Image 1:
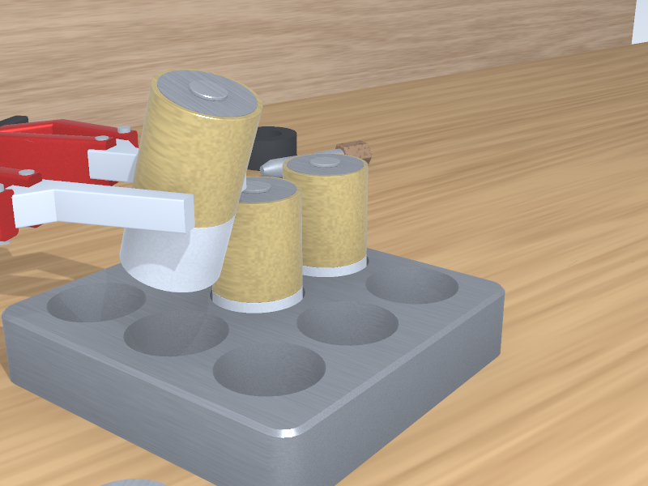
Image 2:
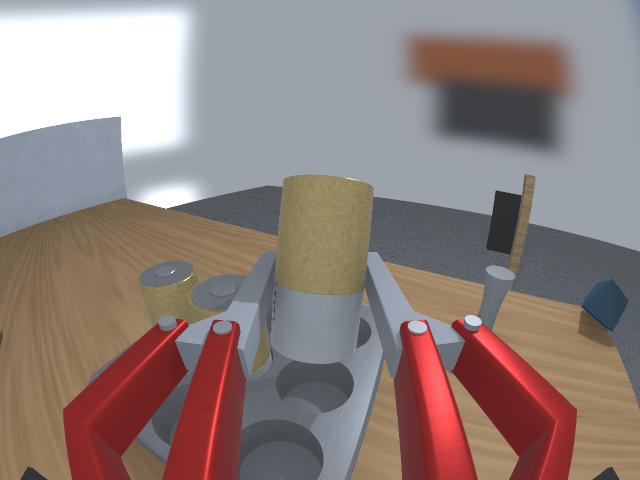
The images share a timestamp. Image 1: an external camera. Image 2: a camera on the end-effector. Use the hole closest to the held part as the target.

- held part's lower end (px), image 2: (313, 344)
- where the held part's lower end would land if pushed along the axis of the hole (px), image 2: (314, 383)
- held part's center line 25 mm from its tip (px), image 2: (319, 282)
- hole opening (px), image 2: (314, 382)
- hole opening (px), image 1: (176, 332)

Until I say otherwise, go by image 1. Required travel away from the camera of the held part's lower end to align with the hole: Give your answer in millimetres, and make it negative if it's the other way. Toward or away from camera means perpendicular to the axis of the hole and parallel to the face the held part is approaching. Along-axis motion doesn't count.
-0.6

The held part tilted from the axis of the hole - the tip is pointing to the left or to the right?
left

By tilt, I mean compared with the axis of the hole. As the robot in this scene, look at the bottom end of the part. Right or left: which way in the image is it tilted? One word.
left
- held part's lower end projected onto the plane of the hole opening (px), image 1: (175, 331)
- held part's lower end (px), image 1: (170, 262)
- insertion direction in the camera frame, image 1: [0.00, 0.94, 0.35]

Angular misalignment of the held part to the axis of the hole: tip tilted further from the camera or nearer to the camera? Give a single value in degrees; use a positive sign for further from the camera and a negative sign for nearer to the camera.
13.4

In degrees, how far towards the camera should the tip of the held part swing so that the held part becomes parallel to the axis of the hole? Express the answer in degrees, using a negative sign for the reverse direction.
13.4
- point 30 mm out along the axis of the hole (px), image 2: (313, 333)
